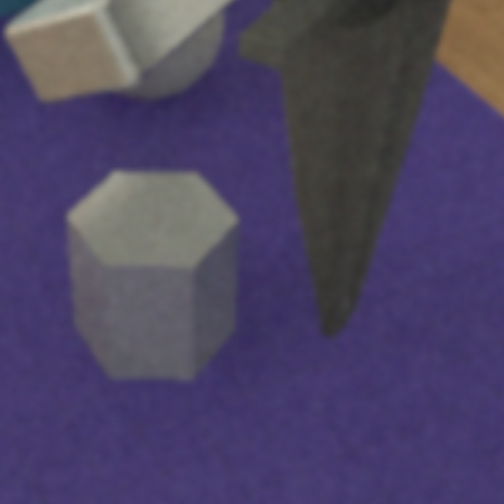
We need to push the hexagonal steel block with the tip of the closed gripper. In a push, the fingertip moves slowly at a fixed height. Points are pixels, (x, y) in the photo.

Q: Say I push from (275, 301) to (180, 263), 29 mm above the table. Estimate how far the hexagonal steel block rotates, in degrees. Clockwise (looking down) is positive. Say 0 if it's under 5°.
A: 0
